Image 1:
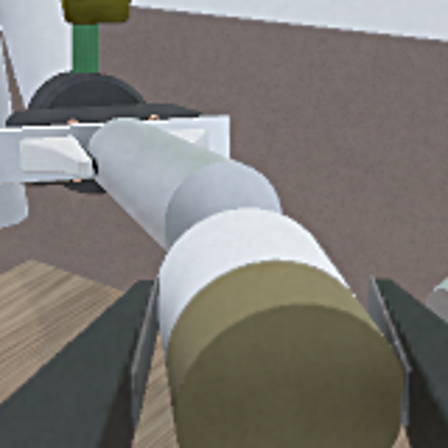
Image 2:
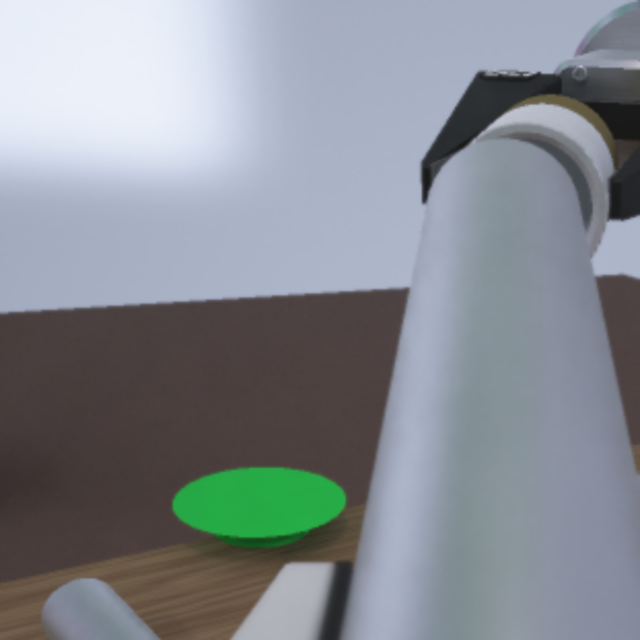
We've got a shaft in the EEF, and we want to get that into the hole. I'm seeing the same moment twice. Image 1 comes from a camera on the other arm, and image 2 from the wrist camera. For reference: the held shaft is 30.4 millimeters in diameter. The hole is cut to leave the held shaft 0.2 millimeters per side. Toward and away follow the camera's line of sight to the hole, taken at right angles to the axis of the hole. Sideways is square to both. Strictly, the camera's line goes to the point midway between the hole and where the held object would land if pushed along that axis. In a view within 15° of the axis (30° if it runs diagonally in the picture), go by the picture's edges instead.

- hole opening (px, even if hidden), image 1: (243, 292)
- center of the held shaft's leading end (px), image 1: (224, 222)
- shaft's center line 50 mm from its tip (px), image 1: (176, 190)
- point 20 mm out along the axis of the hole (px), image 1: (230, 259)
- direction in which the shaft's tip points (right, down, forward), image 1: [0.32, 0.20, -0.93]
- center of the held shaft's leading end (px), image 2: (503, 217)
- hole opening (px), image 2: (525, 209)
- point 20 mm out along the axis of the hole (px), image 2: (512, 231)
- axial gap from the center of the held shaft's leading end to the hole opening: 3.2 cm
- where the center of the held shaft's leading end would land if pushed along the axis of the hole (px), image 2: (525, 185)
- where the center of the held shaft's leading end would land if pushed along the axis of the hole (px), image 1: (244, 268)
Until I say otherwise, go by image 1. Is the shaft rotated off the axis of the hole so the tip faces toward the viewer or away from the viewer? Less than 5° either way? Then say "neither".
neither
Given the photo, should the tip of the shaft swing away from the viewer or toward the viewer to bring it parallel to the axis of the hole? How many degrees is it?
away, 2°
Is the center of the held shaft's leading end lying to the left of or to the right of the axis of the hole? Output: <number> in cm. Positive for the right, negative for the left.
0.2
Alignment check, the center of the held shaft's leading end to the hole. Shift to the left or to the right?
left
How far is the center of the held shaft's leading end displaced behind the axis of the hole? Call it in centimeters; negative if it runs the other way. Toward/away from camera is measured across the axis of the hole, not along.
-0.5
